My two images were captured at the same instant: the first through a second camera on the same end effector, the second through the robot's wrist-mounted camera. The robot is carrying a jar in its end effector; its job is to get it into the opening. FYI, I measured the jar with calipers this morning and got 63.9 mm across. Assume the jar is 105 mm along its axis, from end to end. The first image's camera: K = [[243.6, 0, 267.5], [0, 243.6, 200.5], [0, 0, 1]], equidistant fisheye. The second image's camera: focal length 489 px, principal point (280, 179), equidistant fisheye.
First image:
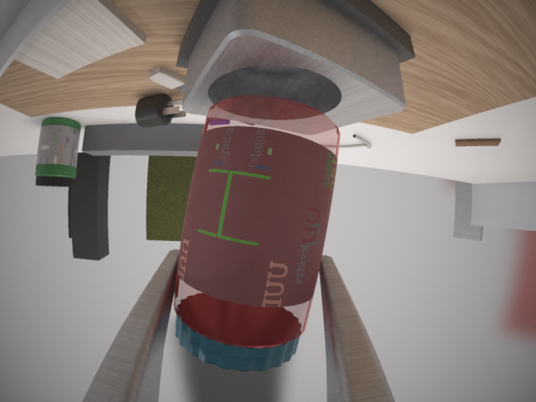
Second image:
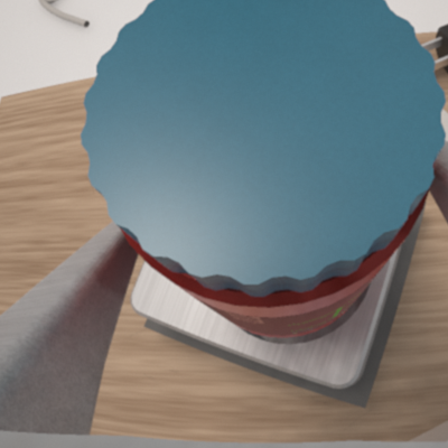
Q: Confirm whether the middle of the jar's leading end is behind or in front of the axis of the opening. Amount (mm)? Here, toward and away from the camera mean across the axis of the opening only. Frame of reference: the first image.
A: 1 mm behind
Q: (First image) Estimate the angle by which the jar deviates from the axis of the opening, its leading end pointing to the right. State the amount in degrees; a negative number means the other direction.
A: 8
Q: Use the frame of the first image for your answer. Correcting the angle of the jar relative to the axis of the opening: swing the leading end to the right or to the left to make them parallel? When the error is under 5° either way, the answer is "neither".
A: left
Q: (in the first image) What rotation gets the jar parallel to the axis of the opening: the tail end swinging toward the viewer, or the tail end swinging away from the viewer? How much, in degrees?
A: 3° away
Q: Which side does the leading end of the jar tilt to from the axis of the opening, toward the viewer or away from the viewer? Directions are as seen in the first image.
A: away
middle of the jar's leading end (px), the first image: (274, 125)
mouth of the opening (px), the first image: (274, 99)
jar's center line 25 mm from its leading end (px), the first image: (264, 175)
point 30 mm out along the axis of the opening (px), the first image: (273, 158)
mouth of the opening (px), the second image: (289, 259)
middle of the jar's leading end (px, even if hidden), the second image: (282, 249)
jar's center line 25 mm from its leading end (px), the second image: (279, 230)
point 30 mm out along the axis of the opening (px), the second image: (273, 238)
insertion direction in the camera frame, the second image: [0.19, 0.39, 0.90]
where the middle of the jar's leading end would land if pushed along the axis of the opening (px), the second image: (288, 258)
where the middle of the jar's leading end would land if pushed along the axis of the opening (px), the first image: (274, 99)
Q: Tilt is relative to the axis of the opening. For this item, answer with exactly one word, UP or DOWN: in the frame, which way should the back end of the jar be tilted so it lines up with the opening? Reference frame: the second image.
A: UP
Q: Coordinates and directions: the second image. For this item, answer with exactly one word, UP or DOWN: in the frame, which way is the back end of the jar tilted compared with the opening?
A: DOWN
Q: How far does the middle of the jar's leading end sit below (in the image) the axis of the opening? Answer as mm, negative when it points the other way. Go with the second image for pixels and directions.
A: -1
